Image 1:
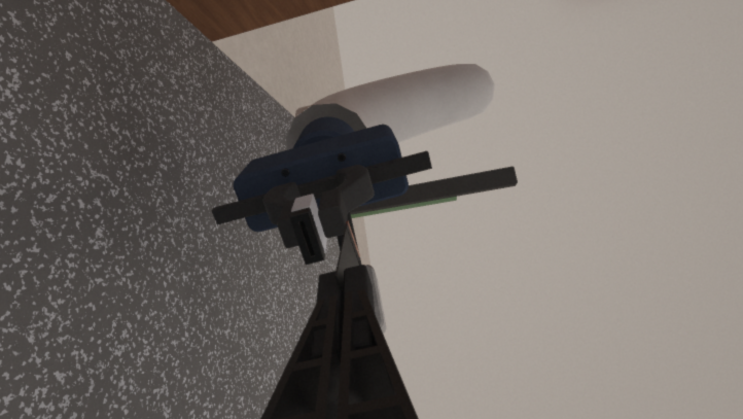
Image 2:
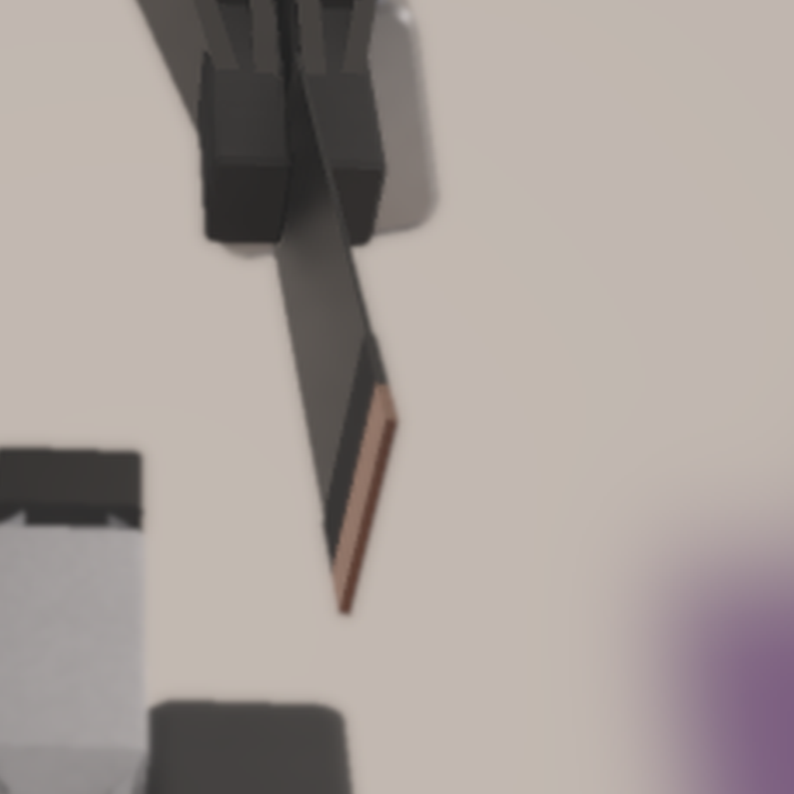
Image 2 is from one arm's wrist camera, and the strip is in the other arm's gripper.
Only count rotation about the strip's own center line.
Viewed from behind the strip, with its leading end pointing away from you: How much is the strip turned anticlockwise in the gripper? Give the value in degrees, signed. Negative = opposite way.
3.5
